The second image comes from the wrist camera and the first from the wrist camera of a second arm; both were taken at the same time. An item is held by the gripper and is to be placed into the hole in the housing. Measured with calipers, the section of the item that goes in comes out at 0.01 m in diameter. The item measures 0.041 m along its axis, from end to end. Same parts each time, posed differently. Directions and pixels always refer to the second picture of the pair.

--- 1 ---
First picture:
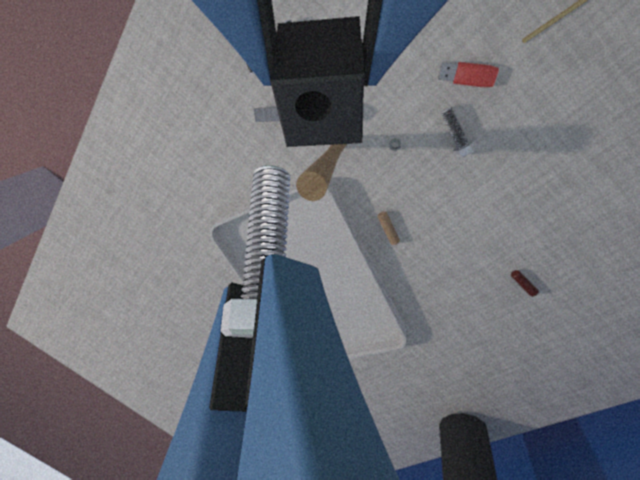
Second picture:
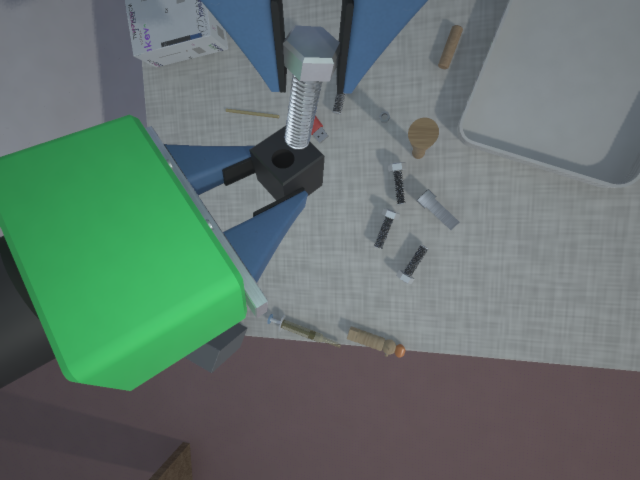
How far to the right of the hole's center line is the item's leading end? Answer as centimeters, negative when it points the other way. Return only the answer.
0.66
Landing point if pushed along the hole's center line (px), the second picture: [298, 172]

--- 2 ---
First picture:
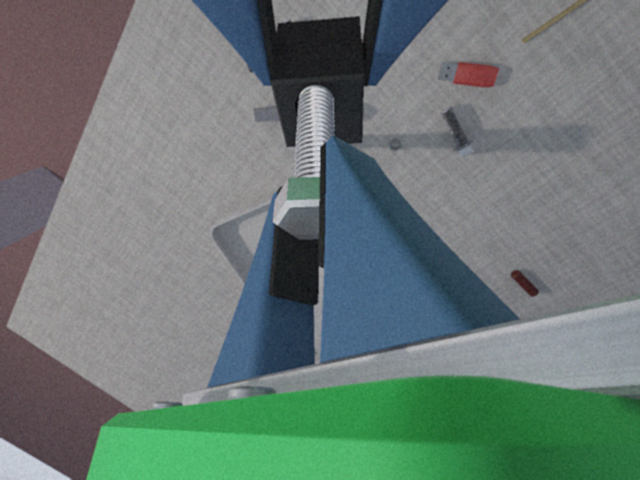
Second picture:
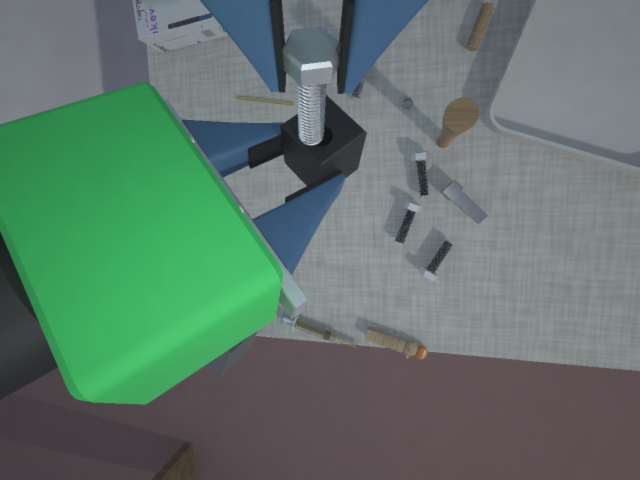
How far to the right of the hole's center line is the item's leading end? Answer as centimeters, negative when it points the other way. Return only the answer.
-0.35
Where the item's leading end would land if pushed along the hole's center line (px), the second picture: [311, 137]

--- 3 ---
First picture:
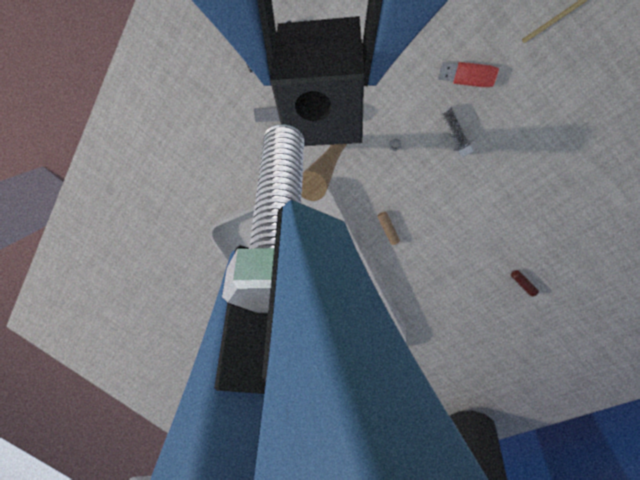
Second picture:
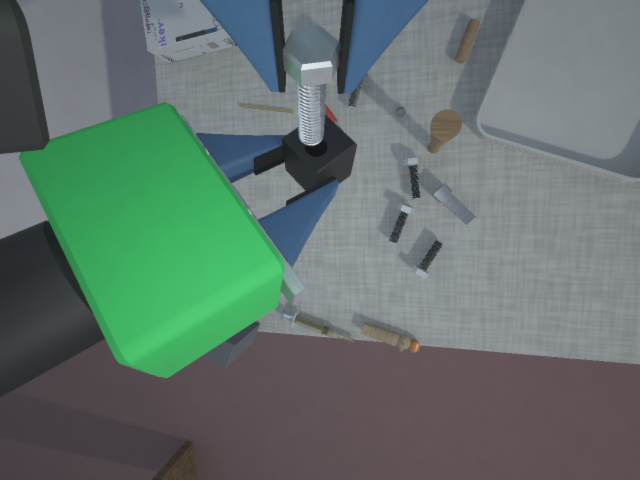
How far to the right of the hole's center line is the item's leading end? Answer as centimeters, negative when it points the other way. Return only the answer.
-0.23
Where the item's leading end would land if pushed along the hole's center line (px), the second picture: [310, 164]
